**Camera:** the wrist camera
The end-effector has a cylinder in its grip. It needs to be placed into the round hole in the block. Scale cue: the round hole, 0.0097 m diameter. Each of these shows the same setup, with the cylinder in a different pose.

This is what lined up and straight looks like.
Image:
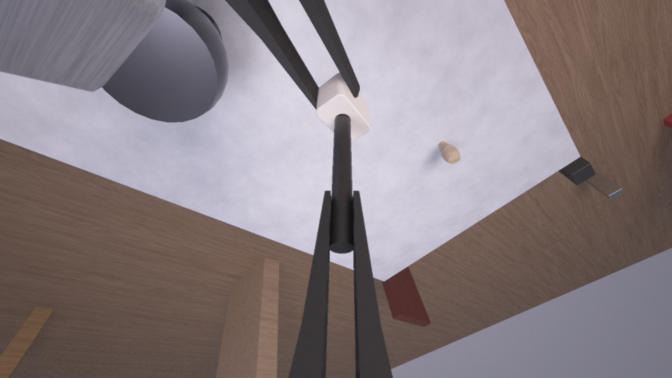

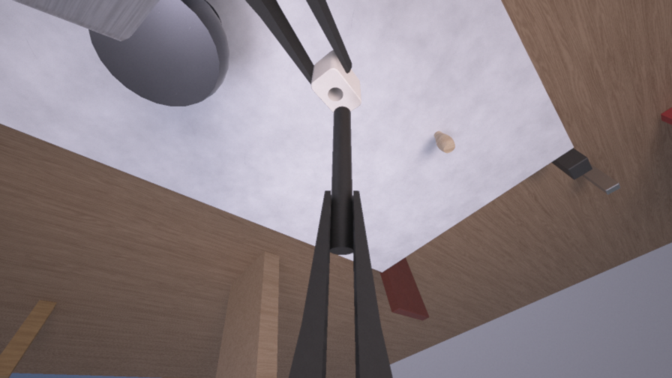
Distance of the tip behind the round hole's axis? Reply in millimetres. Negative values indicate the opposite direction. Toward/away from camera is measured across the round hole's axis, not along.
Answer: -4.3
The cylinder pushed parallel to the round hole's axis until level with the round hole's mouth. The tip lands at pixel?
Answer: x=342, y=88
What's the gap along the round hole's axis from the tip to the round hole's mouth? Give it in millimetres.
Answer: 25.6 mm

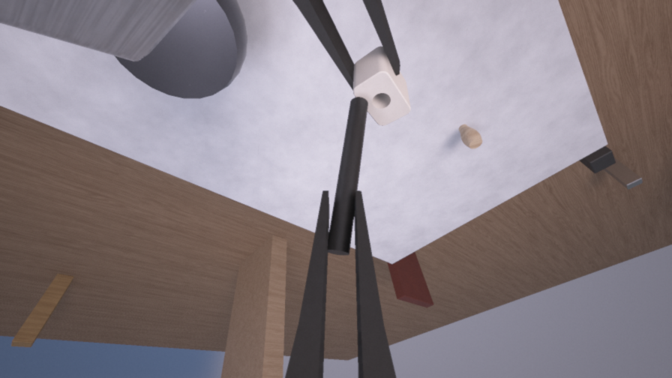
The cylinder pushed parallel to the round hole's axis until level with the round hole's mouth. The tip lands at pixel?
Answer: x=359, y=100
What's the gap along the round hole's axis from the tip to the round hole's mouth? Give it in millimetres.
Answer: 2.6 mm

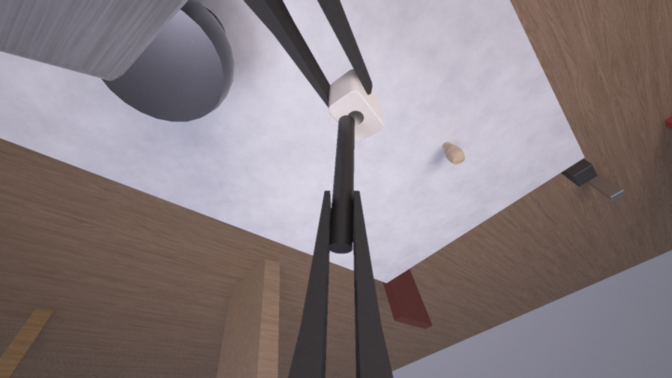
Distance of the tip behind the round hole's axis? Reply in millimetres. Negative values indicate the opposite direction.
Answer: +1.9
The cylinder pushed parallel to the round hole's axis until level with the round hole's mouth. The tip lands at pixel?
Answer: x=346, y=121
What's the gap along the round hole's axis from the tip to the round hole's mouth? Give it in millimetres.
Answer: 0.6 mm

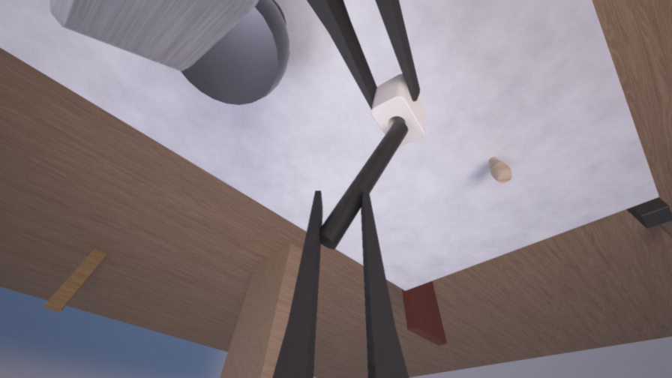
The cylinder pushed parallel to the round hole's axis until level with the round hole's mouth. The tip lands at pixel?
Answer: x=400, y=123
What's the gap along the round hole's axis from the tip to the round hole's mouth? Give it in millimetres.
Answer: 4.6 mm

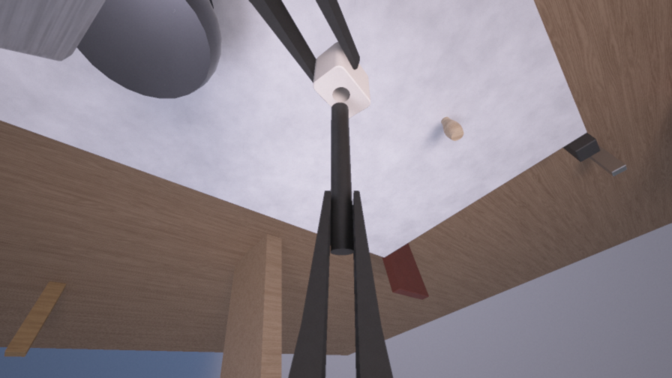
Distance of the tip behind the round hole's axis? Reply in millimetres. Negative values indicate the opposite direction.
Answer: +3.5
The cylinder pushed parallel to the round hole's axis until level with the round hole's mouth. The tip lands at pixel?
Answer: x=339, y=100
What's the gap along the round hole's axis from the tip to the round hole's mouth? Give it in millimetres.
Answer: 7.5 mm

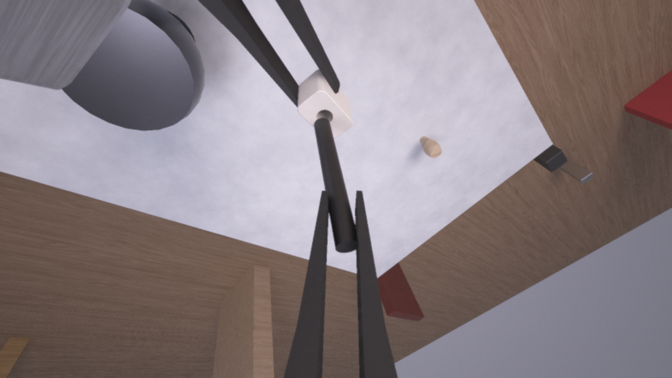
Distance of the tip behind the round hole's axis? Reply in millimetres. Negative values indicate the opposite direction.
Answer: +2.4
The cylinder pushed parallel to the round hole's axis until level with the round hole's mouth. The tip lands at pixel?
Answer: x=321, y=120
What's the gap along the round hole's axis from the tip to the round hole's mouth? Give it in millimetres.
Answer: 4.0 mm

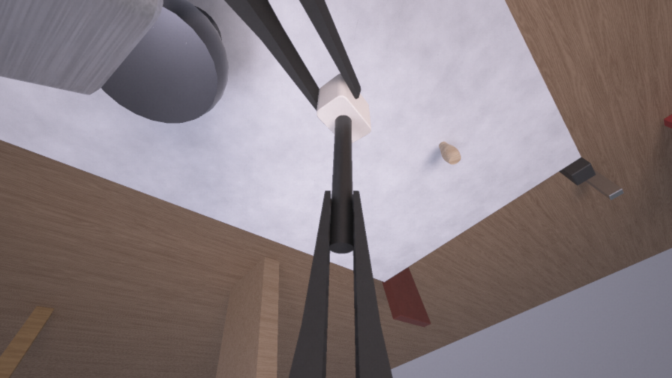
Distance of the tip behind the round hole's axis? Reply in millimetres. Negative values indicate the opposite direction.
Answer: 0.0
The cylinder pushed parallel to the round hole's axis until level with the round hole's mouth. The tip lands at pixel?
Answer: x=343, y=122
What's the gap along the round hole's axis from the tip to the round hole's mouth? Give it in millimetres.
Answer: 0.2 mm
